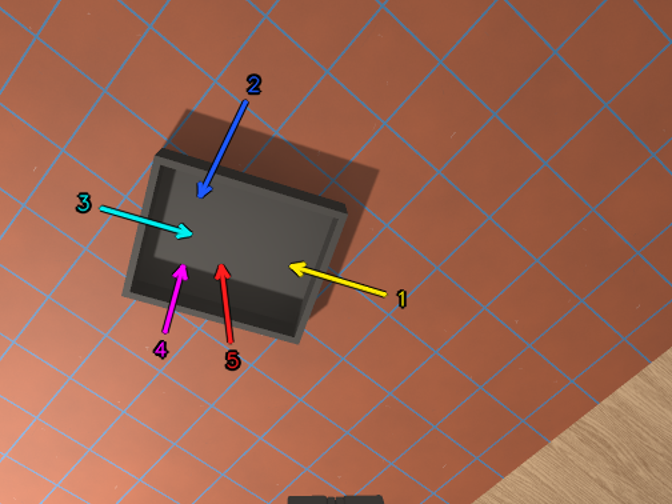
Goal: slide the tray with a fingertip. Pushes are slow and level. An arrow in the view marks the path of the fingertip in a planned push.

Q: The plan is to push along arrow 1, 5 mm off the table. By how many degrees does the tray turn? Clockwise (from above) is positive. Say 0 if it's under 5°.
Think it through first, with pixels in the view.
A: The push goes from [384, 294] to [292, 266].
In the view, it goes mostly left.
The center of mass is at [233, 247].
The push's line passes through the center of mass.
Pushing left, through the center of mass, slides it with almost no turn.
Answer: 0
